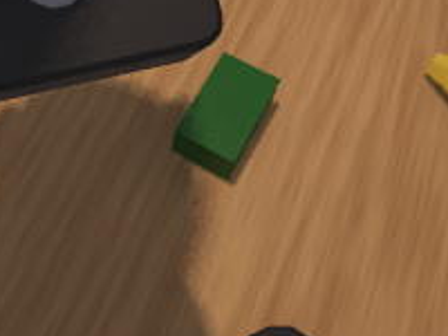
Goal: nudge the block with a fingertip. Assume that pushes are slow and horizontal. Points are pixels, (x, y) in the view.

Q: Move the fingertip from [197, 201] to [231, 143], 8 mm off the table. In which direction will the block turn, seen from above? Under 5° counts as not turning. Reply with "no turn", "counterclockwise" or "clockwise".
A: counterclockwise
